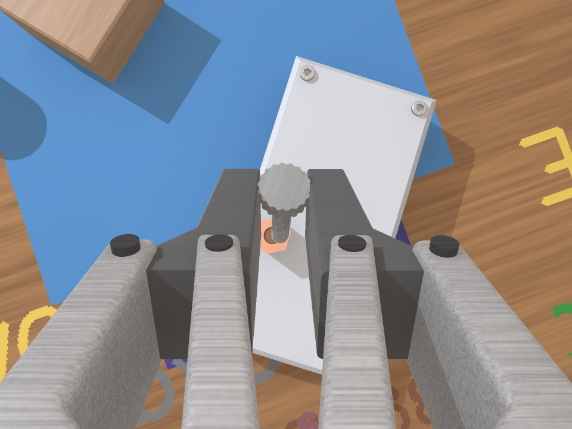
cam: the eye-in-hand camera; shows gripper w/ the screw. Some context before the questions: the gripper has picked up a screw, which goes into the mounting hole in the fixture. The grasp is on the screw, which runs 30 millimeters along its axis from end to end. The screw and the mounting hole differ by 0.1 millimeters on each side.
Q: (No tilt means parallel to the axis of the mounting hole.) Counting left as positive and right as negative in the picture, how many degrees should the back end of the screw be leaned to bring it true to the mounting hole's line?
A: 2°
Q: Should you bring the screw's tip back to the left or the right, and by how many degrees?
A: The right, 2°
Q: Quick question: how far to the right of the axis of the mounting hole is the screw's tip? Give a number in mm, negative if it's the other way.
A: +2.3
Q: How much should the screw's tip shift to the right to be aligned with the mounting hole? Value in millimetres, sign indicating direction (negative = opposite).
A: -2.3
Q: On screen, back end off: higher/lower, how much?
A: Higher, 21°
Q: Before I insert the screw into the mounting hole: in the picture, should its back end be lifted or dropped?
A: Dropped
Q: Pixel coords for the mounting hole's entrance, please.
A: (272, 235)
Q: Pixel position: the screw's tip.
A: (279, 235)
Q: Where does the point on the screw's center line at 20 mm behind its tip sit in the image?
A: (282, 205)
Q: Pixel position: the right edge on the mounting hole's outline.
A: (280, 235)
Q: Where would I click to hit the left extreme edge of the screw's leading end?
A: (271, 235)
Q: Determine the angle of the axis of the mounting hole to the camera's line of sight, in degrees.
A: 1
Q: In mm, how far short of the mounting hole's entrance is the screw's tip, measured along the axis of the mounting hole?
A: Can't tell exactly from nearly end-on: about 3 to 18 mm. A side view would settle it.
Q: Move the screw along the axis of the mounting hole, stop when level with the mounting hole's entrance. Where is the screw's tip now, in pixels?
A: (279, 235)
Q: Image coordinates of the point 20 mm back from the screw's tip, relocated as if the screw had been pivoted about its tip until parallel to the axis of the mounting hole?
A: (280, 234)
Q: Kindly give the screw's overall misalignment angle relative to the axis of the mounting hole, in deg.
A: 21
